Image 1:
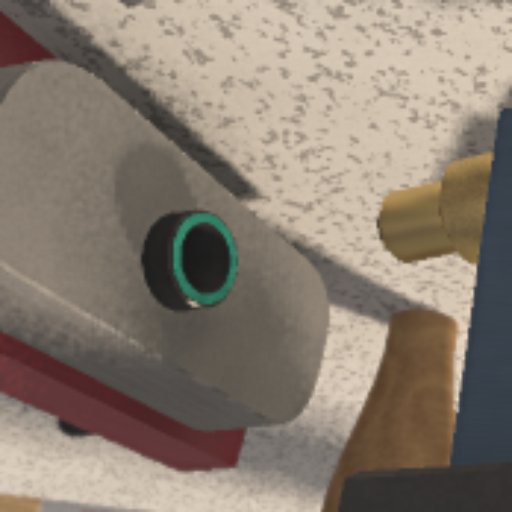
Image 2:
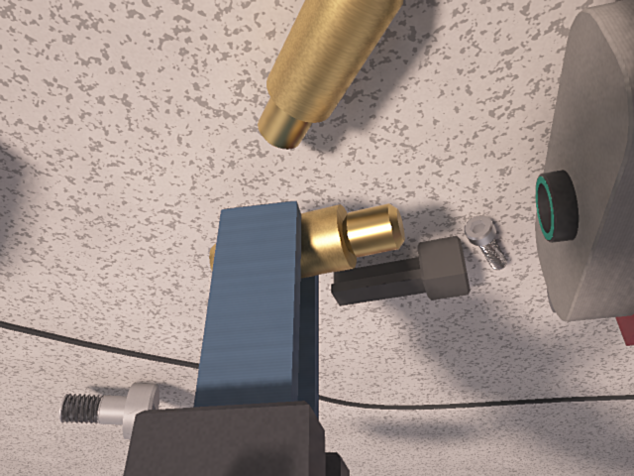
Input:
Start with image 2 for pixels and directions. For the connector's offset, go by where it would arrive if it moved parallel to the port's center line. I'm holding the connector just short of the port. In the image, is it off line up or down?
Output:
up
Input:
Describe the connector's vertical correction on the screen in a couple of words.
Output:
Move it down
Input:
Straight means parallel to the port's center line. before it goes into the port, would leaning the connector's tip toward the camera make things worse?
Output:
yes
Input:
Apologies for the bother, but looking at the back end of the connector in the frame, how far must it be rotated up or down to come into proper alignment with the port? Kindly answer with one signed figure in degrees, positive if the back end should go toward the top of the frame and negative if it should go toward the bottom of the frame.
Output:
+4°
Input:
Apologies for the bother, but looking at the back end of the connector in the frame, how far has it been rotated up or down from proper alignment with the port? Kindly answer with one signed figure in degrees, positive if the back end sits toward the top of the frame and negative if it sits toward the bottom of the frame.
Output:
-4°
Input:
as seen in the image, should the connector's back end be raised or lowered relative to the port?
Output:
it should be raised.
